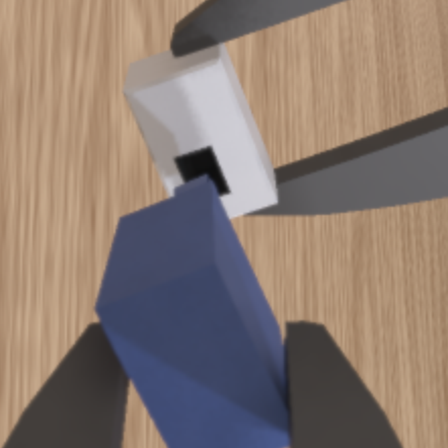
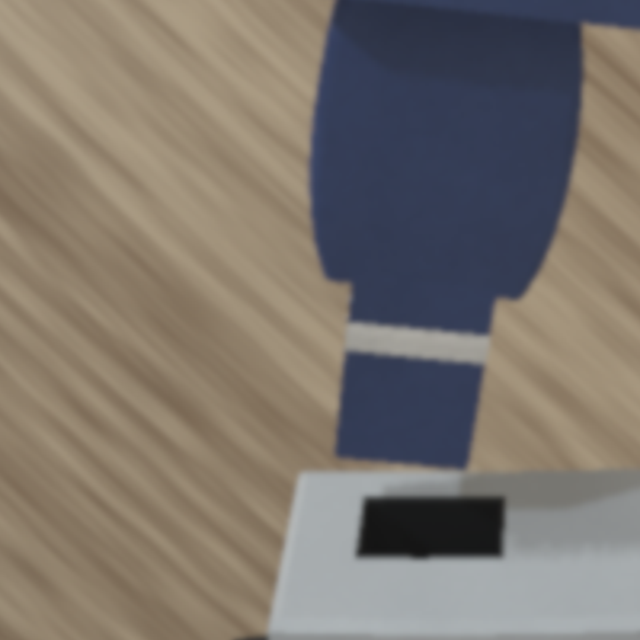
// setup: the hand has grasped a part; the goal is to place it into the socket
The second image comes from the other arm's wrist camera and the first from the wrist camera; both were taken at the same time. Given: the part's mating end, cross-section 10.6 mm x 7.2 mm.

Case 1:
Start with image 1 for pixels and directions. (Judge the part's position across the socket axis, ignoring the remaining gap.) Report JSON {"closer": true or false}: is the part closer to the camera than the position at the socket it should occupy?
{"closer": false}
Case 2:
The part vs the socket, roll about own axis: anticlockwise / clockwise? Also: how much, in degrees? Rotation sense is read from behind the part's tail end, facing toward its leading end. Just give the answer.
2° anticlockwise
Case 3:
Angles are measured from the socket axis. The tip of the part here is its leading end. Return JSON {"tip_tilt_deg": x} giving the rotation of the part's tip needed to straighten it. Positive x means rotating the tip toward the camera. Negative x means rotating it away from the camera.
{"tip_tilt_deg": 10}
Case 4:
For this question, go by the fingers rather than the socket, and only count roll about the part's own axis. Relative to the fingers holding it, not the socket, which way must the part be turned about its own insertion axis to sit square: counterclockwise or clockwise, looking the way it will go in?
Clockwise
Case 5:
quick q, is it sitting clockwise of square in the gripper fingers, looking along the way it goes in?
no
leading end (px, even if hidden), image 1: (200, 203)
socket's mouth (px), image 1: (202, 175)
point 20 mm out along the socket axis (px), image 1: (200, 219)
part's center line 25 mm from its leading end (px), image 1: (200, 242)
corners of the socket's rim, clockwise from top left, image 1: (174, 158), (210, 146), (229, 192), (194, 204)
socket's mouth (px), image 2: (431, 526)
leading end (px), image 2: (401, 437)
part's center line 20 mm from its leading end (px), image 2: (429, 228)
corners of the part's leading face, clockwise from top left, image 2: (341, 405), (463, 417), (464, 470), (337, 458)
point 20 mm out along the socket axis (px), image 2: (420, 320)
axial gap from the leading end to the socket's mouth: 8 mm
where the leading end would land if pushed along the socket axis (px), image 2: (407, 519)
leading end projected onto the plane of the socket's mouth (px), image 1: (201, 185)
